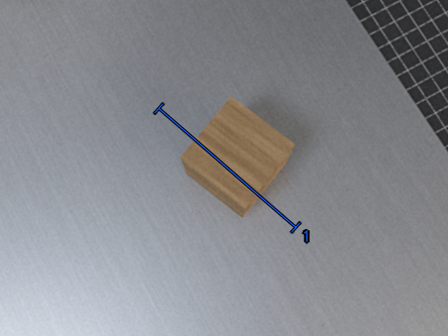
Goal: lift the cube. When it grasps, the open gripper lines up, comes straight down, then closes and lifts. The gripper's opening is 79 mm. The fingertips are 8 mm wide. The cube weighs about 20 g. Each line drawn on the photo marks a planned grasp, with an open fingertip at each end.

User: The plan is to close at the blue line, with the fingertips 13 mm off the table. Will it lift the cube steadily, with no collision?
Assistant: Yes.
